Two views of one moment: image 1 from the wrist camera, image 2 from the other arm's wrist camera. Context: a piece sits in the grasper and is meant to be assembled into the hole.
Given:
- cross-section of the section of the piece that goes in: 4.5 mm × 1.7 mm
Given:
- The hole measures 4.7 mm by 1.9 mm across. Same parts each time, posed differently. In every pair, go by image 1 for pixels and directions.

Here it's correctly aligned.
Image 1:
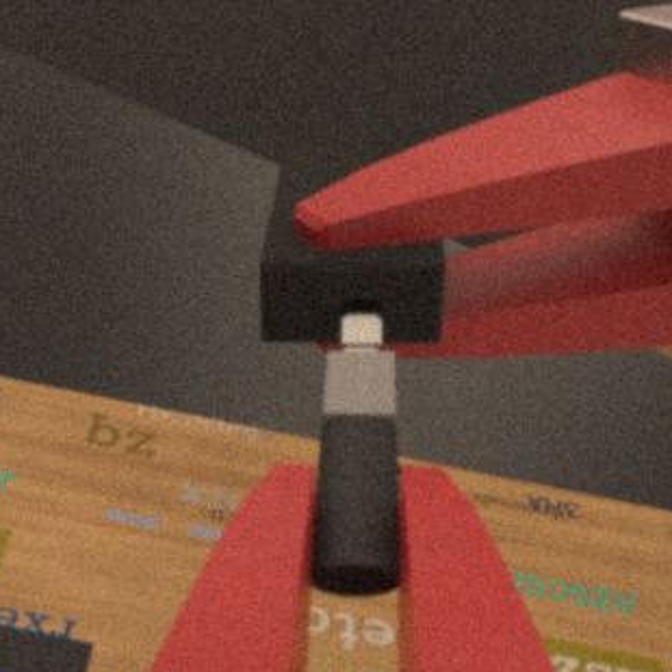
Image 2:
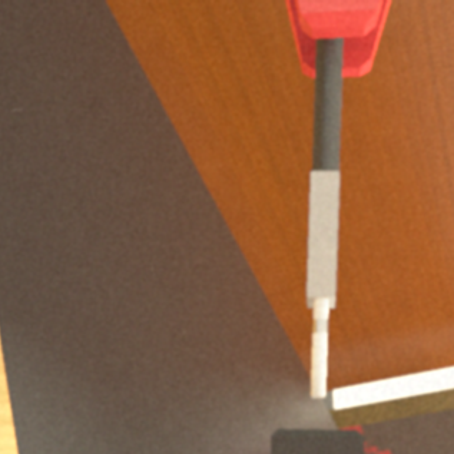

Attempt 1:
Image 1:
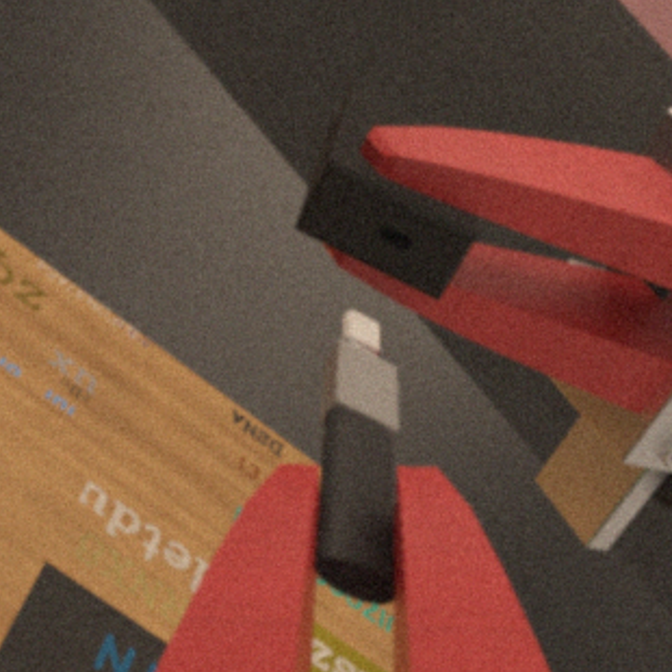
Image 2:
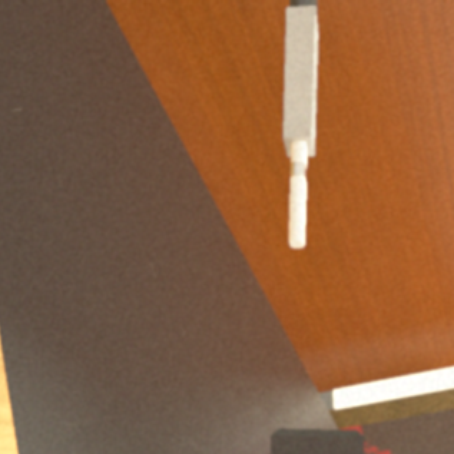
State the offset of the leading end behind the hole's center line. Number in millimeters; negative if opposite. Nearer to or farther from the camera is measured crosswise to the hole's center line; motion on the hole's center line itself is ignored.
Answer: 2.5
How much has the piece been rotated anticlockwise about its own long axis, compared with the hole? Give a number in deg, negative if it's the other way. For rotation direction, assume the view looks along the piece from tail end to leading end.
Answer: -2
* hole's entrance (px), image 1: [394, 238]
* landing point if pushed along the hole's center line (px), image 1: [371, 254]

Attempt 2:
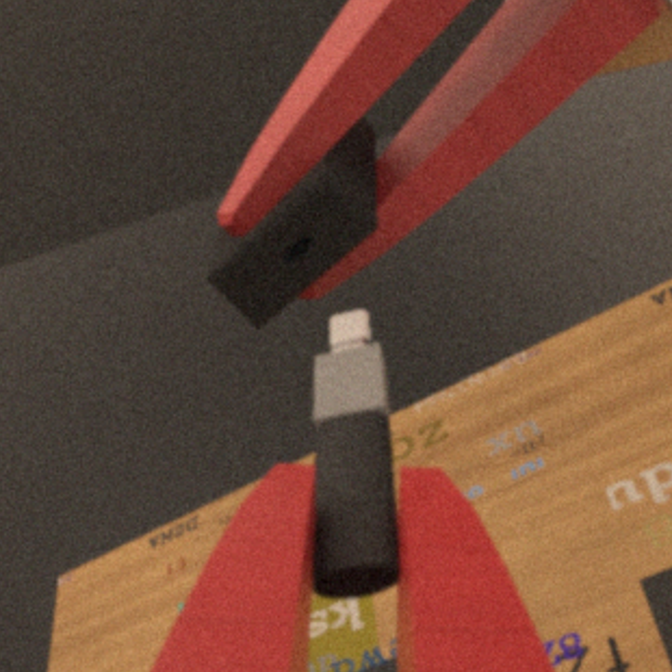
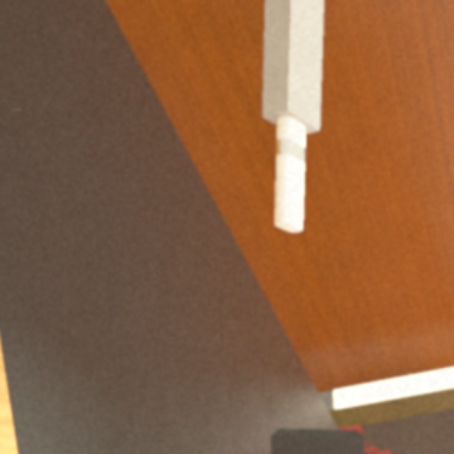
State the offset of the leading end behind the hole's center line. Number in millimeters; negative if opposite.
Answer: -1.4
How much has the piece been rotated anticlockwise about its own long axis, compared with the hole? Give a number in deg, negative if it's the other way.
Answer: -29
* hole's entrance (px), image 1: [298, 250]
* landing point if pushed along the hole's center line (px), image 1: [350, 243]

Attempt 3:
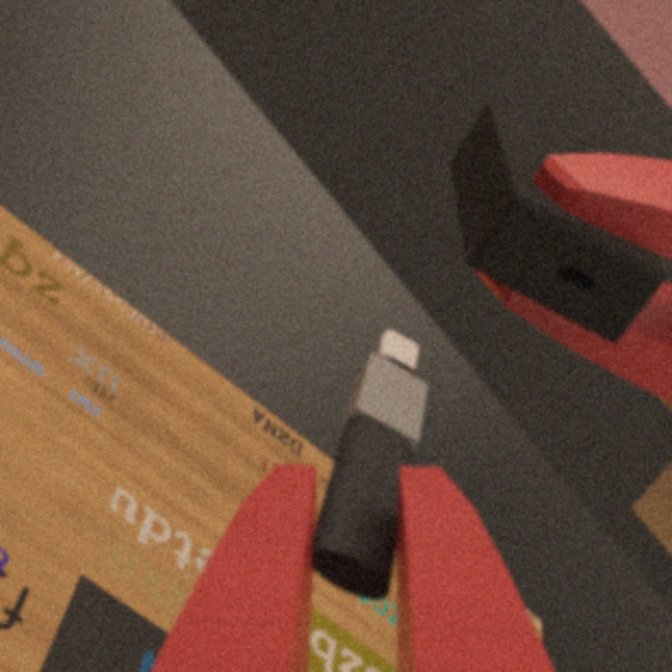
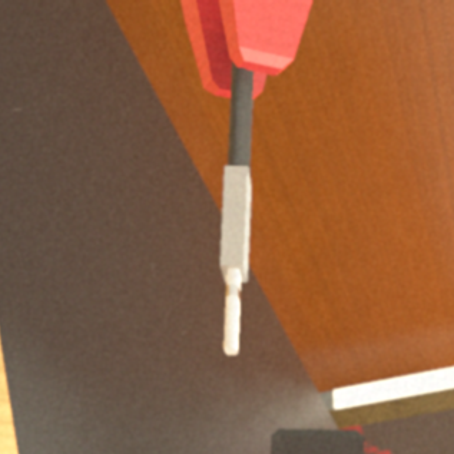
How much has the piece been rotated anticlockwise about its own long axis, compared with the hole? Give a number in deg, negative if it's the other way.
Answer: 1
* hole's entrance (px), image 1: [576, 279]
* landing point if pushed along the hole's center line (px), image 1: [399, 301]
